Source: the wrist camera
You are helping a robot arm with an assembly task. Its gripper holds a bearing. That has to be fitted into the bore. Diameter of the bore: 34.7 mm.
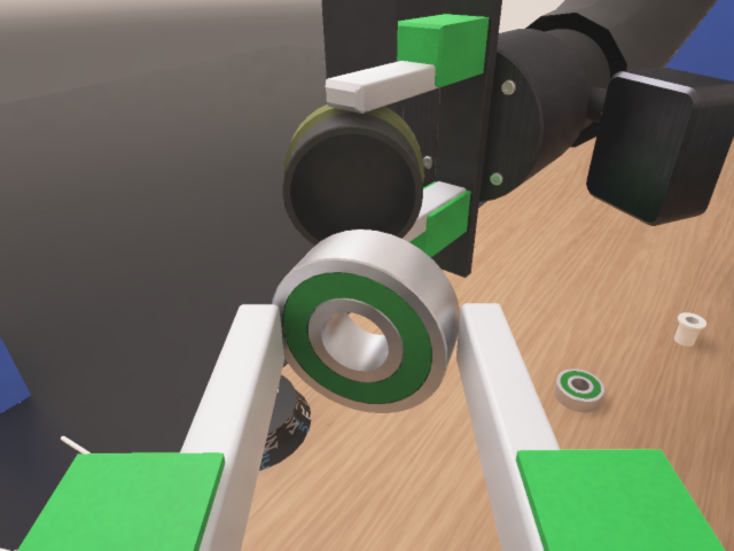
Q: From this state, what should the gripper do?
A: Swing the bearing's rear end 20° right, pivoting on its leading end. Move the bearing 6 mm left and 3 mm toward the camera. Then push it straight in.
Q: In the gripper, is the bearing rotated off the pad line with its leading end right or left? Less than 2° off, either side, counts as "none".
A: Right
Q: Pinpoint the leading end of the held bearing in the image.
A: [375, 308]
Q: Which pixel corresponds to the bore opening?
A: [353, 196]
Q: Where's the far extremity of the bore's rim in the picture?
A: [352, 250]
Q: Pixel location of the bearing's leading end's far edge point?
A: [372, 373]
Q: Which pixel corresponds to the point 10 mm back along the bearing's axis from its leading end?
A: [357, 337]
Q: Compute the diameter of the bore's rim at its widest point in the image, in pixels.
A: 125 px
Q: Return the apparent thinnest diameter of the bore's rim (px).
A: 116 px
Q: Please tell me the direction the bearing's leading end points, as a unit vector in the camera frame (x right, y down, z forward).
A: [0.33, -0.49, 0.81]
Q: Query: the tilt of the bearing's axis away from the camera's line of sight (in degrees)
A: 39°
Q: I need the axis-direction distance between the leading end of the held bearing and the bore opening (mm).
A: 49 mm
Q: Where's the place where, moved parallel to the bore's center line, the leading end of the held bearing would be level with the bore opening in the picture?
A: [372, 207]
